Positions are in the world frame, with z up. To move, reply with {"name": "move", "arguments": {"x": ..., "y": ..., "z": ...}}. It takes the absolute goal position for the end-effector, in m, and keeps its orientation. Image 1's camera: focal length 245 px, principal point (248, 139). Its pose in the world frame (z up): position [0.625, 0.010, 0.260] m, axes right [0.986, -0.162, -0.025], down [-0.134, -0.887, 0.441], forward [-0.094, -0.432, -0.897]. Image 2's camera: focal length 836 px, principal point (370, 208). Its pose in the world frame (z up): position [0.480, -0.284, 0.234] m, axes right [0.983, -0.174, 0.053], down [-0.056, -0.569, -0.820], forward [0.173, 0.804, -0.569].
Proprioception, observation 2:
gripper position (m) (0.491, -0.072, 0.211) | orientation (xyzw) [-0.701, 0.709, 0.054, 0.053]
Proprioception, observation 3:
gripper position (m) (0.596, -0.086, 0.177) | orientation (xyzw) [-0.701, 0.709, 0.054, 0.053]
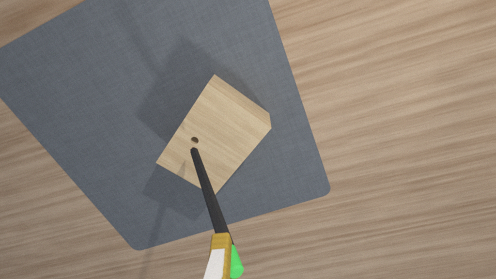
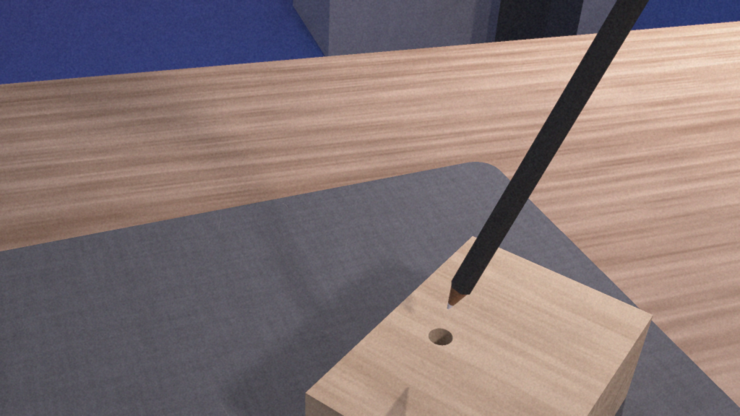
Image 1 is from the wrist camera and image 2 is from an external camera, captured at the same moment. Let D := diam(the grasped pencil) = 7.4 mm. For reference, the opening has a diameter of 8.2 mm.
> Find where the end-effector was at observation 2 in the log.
(0.491, -0.072, 0.211)

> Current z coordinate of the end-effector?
0.177 m

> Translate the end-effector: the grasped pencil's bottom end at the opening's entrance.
{"name": "move", "arguments": {"x": 0.595, "y": -0.085, "z": 0.164}}
